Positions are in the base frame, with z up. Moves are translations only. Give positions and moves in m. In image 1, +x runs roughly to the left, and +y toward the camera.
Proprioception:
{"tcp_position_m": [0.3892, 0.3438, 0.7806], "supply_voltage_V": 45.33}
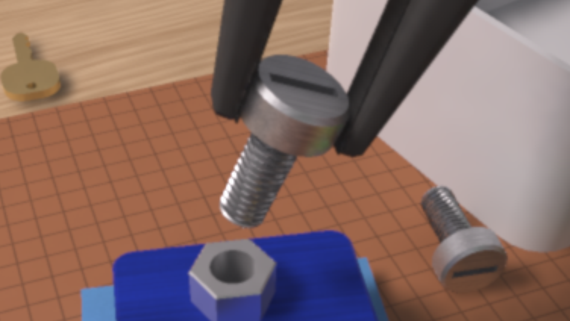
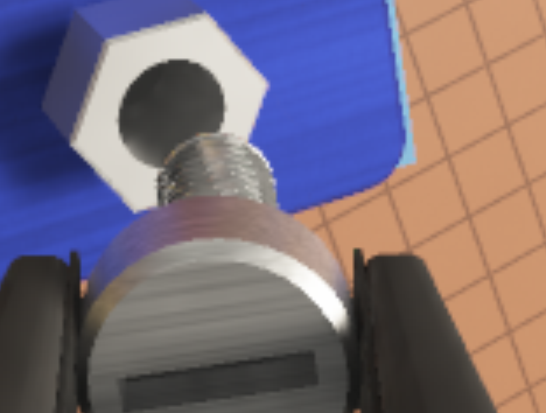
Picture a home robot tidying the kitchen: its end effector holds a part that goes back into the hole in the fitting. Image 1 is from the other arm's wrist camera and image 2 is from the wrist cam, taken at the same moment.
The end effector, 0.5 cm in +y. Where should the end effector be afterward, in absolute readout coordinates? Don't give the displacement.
[0.3892, 0.3488, 0.7806]
